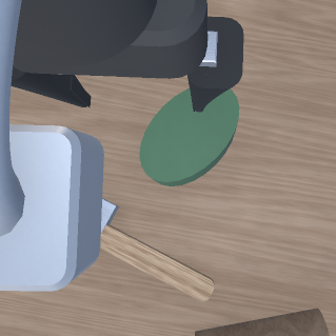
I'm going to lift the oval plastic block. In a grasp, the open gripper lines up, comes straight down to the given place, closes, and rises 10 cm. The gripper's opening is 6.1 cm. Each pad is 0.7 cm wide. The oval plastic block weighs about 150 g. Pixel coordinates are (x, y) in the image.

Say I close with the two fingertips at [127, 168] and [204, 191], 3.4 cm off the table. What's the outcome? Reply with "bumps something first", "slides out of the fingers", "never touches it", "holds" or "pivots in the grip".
slides out of the fingers
